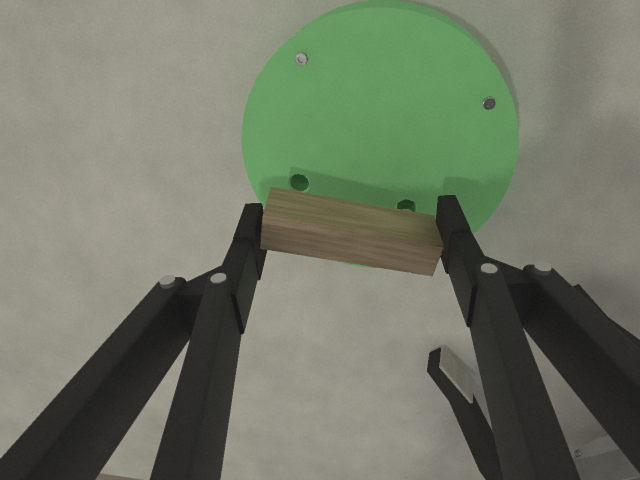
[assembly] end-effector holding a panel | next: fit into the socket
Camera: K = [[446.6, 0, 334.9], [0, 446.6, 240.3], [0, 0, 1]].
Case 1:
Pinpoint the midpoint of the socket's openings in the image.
(352, 196)
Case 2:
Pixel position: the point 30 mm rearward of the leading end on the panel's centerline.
(351, 246)
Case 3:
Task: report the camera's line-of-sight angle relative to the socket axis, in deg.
29°
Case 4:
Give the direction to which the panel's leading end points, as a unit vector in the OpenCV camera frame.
[0.01, -0.56, 0.83]
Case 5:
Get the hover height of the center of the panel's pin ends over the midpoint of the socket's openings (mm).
8.4 mm
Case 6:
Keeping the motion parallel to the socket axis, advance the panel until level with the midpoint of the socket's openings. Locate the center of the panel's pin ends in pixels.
(351, 196)
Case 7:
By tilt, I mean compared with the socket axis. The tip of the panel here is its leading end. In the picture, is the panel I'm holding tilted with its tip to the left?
Yes
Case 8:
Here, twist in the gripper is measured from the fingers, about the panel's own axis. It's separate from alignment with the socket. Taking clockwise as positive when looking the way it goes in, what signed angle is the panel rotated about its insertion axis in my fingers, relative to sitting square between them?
14°
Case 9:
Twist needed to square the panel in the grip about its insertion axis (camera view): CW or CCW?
CCW
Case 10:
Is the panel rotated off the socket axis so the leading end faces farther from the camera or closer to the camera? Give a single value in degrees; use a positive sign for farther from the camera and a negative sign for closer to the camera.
+1
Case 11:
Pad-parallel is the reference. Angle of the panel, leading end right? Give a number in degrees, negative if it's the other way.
0
